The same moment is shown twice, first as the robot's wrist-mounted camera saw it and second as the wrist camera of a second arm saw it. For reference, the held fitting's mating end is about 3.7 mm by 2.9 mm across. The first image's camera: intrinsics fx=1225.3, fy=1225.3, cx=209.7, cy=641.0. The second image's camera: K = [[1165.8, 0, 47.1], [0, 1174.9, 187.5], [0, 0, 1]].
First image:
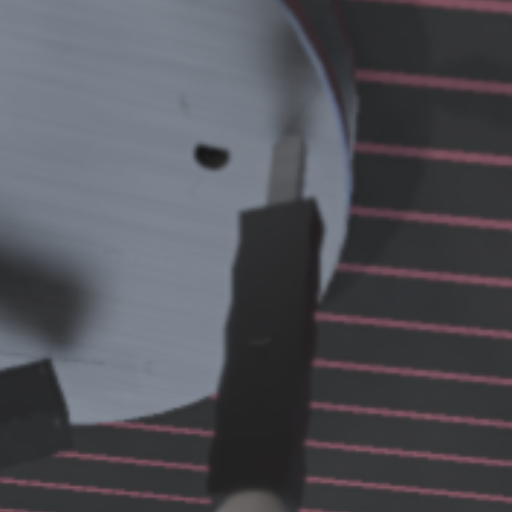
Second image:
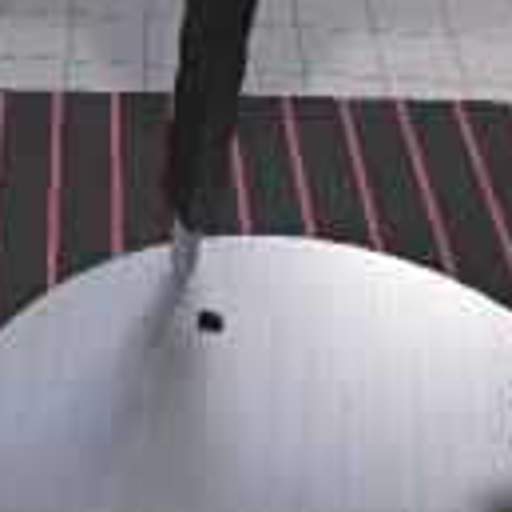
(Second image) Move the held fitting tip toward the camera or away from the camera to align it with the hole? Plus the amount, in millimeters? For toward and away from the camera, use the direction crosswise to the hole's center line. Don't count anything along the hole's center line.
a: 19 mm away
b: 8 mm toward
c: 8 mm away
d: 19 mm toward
b

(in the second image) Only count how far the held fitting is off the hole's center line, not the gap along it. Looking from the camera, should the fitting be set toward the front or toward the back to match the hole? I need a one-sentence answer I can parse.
It should be set toward the front.

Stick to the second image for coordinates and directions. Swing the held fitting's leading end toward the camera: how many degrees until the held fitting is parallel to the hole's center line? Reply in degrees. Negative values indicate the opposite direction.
0

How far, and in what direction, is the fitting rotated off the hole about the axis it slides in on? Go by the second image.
30 degrees counterclockwise

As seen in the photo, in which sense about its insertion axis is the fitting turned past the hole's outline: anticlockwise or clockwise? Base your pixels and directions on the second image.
anticlockwise

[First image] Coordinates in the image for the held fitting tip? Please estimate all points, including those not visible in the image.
(290, 141)

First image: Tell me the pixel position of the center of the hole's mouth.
(211, 155)

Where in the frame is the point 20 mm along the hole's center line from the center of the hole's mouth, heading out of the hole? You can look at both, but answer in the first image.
(190, 296)

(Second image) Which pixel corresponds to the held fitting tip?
(180, 271)

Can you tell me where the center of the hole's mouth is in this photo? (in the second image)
(207, 322)

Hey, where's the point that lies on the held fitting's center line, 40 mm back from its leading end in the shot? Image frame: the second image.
(219, 4)

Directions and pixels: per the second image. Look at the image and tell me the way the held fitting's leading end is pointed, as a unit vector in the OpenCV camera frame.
[-0.02, 0.73, 0.68]

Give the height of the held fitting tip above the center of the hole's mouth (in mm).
0 mm

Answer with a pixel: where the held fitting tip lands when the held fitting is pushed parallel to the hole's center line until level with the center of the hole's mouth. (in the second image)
(180, 272)

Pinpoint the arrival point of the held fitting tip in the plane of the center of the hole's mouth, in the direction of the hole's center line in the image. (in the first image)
(291, 140)

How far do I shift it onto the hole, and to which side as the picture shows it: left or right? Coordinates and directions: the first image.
8 mm to the left

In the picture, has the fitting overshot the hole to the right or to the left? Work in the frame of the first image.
It has overshot to the right.
